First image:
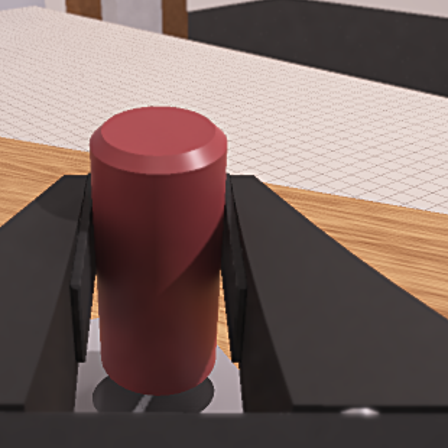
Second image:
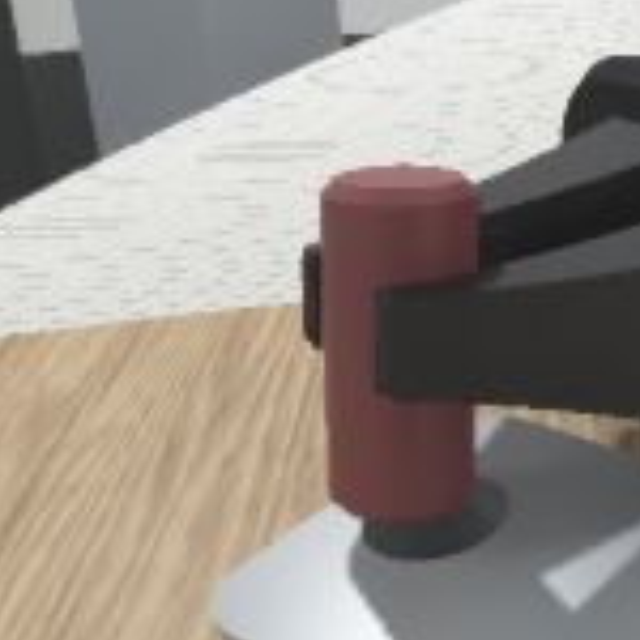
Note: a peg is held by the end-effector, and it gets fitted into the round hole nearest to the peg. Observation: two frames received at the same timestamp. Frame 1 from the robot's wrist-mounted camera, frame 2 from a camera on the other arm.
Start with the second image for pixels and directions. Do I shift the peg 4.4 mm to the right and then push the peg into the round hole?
No. Swing the peg's rear end 12° to the left and 8° toward the viewer, pivoting on its tip. Then make that move, and guide it straight in.
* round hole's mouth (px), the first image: (153, 392)
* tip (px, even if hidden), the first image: (158, 361)
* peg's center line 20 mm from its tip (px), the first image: (158, 278)
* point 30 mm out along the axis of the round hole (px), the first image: (141, 244)
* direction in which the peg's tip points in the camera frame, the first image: [0.01, 0.83, 0.55]
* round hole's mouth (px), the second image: (435, 515)
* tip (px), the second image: (401, 500)
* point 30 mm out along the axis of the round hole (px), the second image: (395, 342)
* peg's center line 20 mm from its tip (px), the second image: (400, 374)
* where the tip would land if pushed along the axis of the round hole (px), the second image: (407, 523)
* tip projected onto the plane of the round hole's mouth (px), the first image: (159, 380)
